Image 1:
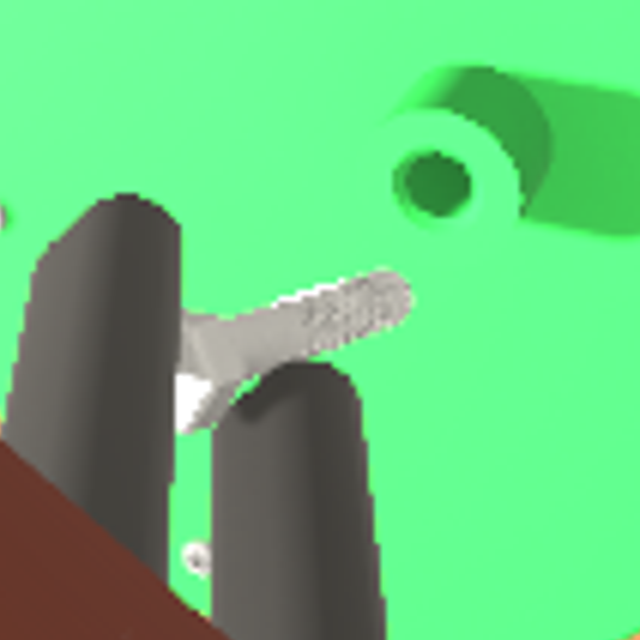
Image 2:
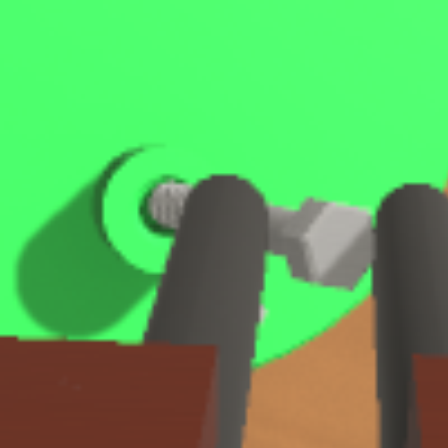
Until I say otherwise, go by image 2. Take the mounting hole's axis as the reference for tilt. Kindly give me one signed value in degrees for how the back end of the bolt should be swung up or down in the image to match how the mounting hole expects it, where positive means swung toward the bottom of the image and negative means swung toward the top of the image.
-4°
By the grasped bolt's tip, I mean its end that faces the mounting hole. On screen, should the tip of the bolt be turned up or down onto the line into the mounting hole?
down
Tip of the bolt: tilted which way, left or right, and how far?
18° to the left
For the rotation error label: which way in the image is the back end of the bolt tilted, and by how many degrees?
Right, 18°
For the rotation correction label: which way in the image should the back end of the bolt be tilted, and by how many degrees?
Left, 18°
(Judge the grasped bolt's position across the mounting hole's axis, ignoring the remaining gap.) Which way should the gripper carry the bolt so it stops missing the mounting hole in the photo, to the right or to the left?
It should carry it to the right.
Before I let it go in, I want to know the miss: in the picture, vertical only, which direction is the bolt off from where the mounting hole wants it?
Up
